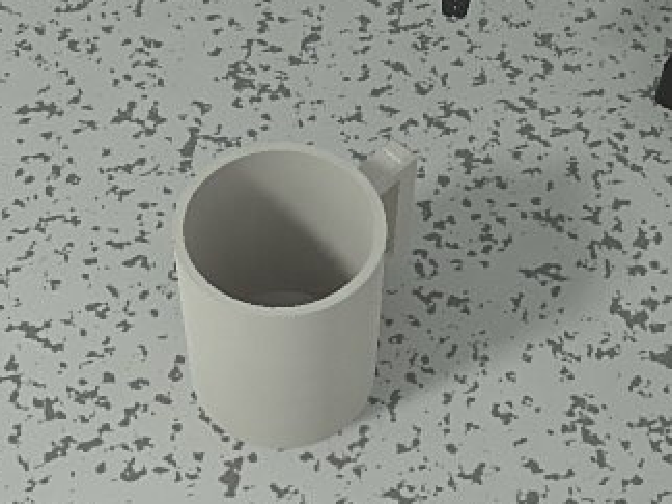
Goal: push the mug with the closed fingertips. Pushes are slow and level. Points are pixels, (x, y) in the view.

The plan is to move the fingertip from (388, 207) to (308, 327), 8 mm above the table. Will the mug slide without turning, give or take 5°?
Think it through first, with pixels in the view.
In the view, it goes mostly down.
The center of mass is at (294, 299). Projected to the push's height, it's at (294, 345).
The push's line passes through the center of mass.
Pushing down, through the center of mass, slides it with almost no turn.
Answer: Yes.
